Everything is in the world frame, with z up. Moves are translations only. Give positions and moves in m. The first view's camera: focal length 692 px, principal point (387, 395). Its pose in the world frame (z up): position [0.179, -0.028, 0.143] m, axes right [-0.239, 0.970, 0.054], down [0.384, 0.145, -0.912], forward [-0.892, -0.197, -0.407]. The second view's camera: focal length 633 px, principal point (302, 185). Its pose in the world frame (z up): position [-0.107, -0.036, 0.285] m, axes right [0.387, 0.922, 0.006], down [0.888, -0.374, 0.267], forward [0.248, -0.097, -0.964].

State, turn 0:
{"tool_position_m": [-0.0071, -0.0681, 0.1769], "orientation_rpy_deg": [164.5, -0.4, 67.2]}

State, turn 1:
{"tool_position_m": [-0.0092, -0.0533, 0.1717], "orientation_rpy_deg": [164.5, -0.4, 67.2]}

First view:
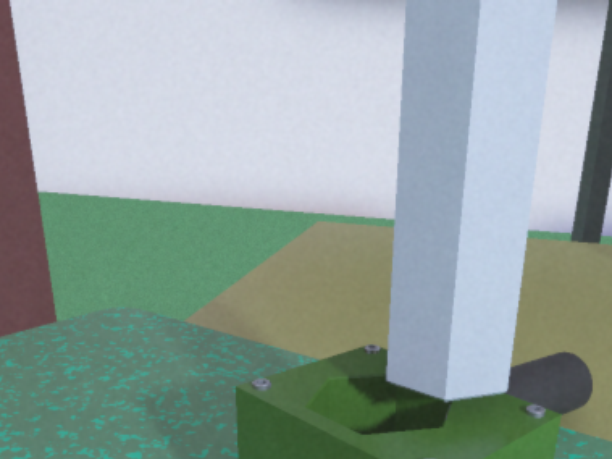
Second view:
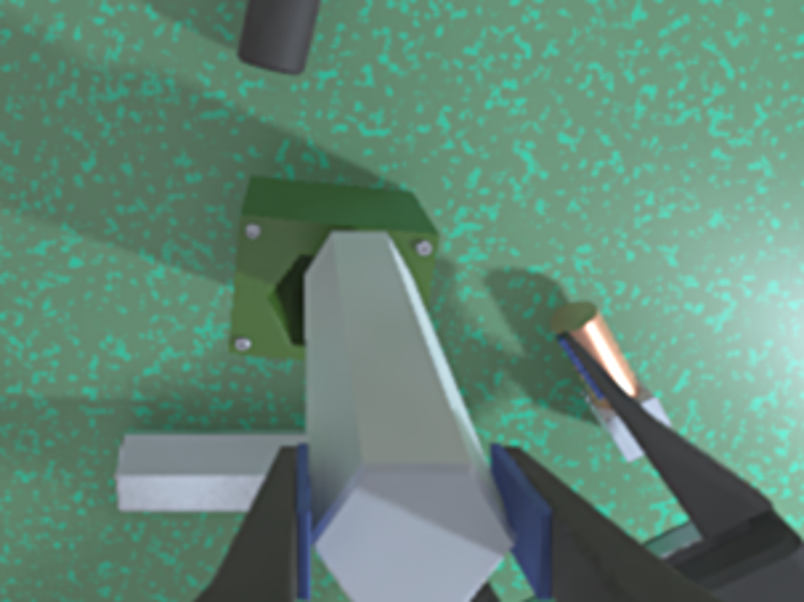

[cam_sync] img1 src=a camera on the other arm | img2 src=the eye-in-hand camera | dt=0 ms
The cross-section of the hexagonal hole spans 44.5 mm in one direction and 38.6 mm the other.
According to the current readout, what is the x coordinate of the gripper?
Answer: -0.0092

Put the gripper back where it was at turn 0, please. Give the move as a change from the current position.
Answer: [0.0021, -0.0148, 0.0052]

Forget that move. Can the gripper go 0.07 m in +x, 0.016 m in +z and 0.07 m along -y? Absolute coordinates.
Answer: [0.0608, -0.1233, 0.1877]
